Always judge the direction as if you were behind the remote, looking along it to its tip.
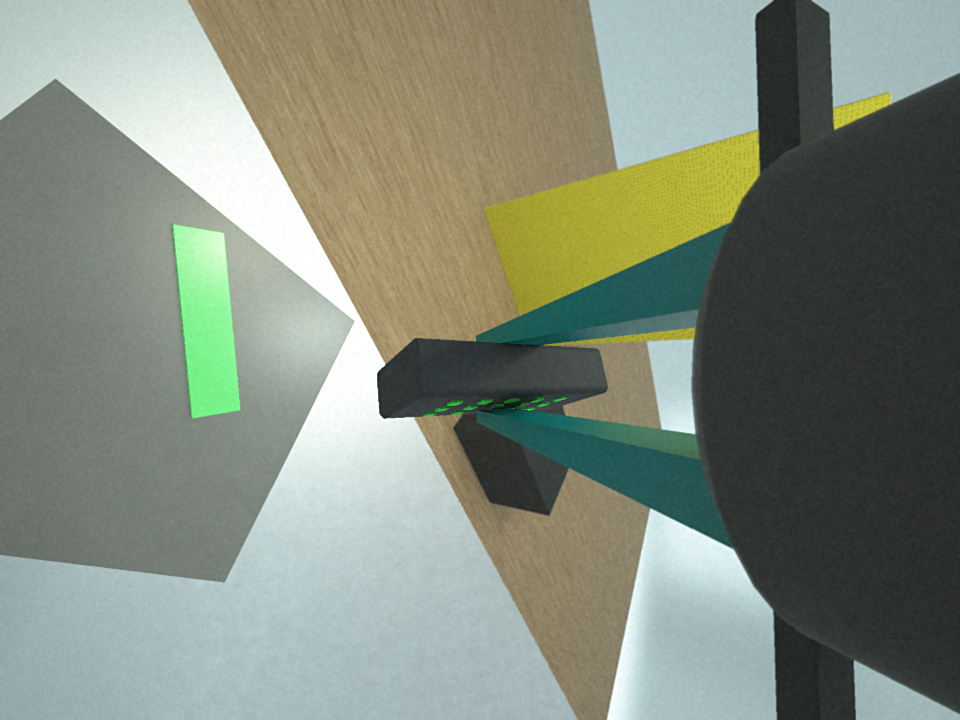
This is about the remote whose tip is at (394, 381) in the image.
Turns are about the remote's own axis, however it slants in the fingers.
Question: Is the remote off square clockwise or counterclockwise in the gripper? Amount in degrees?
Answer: Clockwise, 16 degrees
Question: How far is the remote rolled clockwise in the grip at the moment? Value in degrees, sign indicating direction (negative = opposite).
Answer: 16
